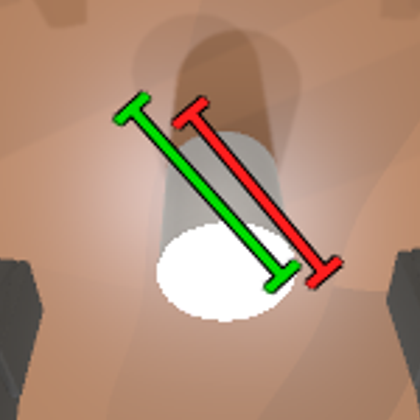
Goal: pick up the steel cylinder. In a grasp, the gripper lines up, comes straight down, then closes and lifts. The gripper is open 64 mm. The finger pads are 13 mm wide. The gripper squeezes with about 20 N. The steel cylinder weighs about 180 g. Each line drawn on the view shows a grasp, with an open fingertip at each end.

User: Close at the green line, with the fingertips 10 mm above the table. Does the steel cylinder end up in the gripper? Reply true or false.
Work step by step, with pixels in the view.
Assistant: Open fingertips: [131, 108] and [282, 276]
Way in: clear.
The fingers overlap it by 26 mm from their tips.
Width at the pads: 28 mm
Once gripped, the pads press on it head-on.
Weight: about 180 g
Center of mass: [224, 222], 2 mm horizontally from the middle of where it's gripped
The pads can hold that.
Answer: true
